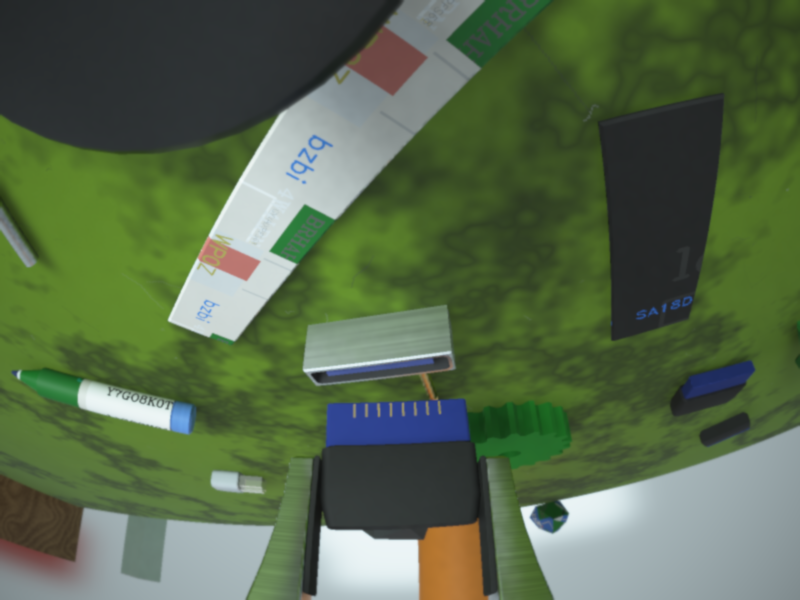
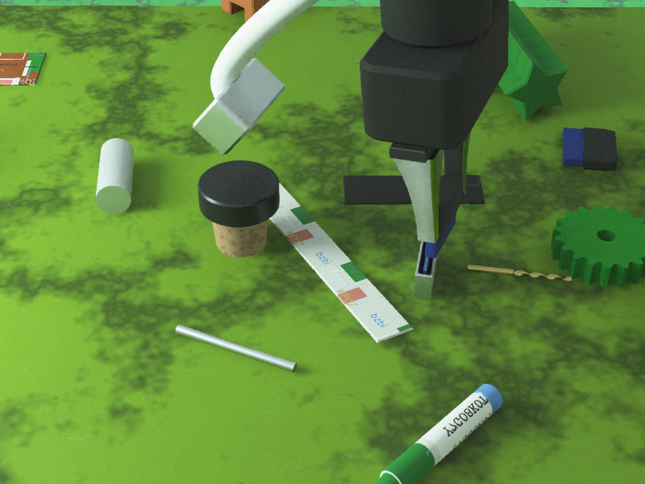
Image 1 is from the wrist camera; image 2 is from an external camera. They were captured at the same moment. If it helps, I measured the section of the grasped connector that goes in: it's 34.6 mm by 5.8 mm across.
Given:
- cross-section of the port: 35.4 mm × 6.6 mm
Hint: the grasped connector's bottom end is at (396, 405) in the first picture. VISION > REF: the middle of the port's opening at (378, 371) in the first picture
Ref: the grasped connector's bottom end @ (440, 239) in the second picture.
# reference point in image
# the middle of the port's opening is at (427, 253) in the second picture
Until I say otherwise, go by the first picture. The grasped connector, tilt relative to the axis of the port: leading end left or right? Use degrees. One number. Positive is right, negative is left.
-1
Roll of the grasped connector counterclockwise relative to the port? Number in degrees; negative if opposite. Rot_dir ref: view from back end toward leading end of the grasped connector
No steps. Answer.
-13
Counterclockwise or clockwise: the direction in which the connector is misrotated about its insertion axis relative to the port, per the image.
clockwise
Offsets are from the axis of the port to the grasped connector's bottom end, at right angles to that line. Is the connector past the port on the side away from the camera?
Yes
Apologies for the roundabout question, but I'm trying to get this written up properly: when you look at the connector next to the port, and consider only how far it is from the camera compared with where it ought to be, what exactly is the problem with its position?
It's too far from the camera
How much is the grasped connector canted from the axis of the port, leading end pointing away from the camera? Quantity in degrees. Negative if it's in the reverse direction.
-1
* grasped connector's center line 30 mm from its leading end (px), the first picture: (401, 524)
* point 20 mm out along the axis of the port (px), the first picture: (378, 447)
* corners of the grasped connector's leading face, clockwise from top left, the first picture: (326, 402), (466, 397), (463, 406), (330, 411)
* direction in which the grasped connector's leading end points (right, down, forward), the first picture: [-0.04, -0.80, 0.60]
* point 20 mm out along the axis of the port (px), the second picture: (430, 221)
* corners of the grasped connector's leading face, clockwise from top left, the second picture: (445, 220), (455, 222), (435, 259), (424, 256)
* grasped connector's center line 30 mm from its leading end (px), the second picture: (445, 191)
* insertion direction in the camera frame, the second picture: [0.00, 0.79, 0.61]
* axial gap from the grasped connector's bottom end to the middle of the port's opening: 7.4 mm
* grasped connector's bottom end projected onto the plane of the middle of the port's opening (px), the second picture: (439, 250)
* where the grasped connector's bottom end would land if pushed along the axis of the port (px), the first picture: (396, 379)
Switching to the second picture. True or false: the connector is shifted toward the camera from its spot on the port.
False
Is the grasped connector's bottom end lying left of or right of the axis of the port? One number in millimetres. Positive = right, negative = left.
5.9
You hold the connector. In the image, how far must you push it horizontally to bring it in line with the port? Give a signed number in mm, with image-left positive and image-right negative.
+5.9 mm
